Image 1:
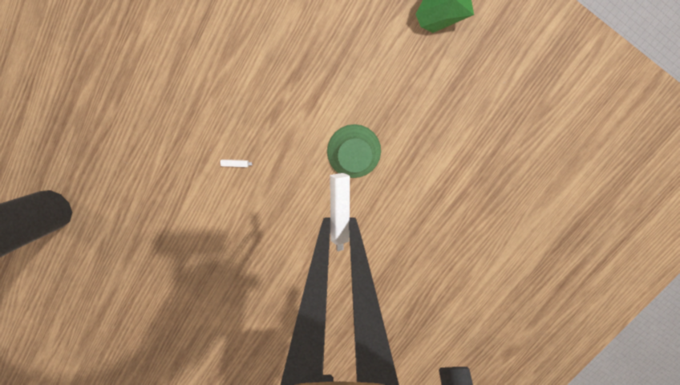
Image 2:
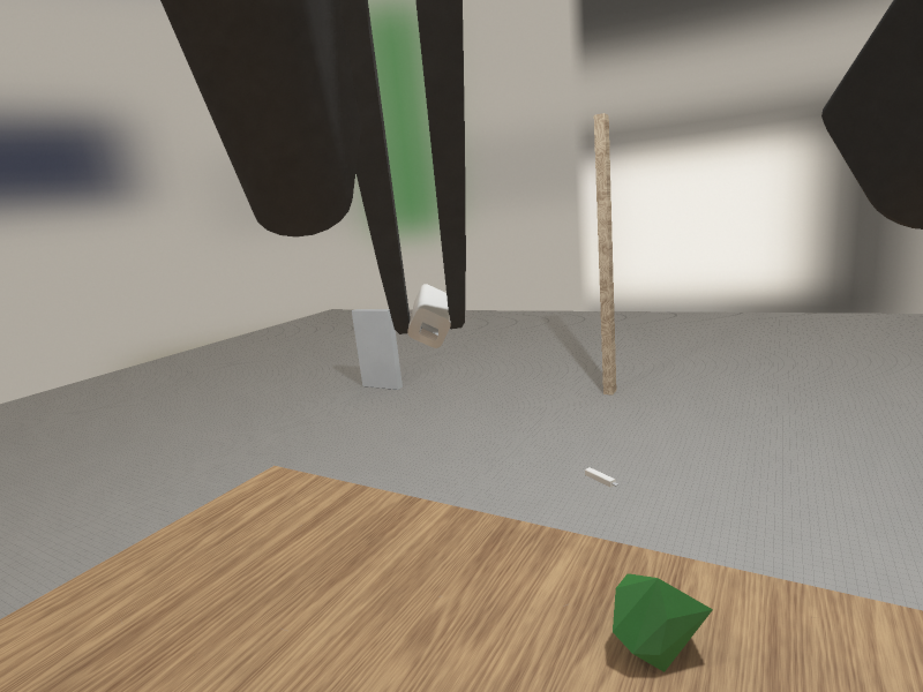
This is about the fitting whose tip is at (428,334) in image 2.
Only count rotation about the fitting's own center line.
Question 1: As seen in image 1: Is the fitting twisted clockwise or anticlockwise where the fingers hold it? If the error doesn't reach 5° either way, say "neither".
anticlockwise
